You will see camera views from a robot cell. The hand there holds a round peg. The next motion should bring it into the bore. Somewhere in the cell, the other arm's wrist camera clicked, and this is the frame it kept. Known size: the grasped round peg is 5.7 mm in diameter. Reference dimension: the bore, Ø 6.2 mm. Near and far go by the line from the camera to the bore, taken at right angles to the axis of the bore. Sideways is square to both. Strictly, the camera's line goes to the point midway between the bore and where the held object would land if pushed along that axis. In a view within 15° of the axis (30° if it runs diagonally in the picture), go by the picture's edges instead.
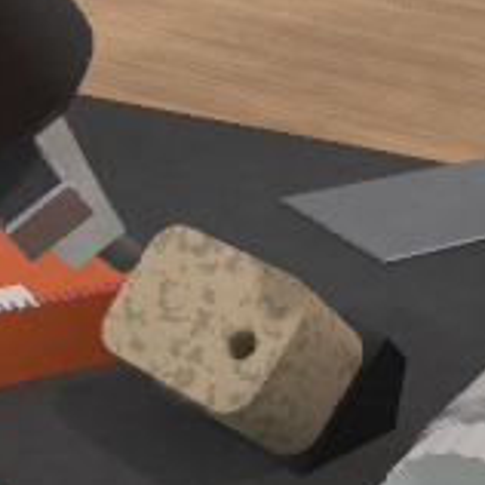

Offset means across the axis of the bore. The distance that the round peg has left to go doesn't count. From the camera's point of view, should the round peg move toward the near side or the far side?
Toward the far side.
